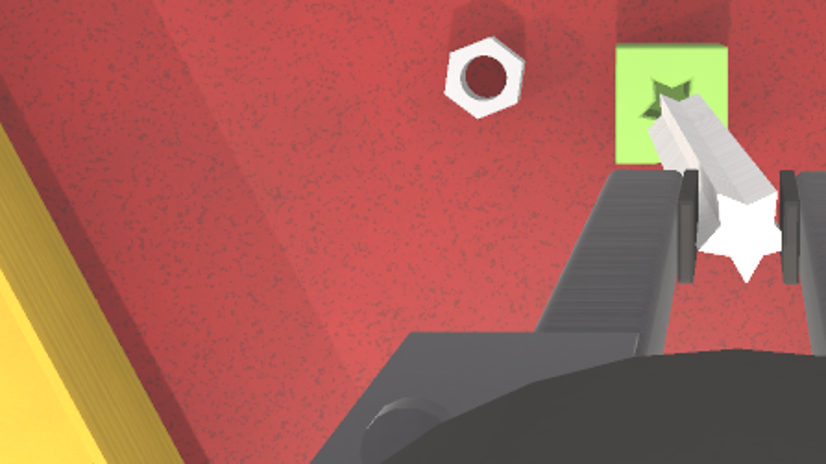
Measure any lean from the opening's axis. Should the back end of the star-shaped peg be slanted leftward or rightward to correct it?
It should be slanted leftward.
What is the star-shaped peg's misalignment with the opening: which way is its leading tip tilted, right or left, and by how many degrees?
Left, 3 degrees
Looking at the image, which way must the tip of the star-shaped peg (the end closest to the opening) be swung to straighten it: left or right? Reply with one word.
right
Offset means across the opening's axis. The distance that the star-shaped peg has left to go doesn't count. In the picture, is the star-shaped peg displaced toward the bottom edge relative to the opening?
Yes
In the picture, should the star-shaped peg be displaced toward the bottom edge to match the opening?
No
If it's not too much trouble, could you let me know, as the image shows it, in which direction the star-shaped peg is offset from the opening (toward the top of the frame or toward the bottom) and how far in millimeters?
Toward the bottom of the frame, 1 mm
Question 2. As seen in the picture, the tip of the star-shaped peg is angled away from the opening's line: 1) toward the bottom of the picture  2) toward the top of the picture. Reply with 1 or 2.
2
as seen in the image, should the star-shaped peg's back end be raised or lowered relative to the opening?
it should be raised.
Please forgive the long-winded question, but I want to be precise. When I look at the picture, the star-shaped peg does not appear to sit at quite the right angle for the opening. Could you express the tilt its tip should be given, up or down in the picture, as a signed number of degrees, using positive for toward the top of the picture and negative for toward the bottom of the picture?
-4°
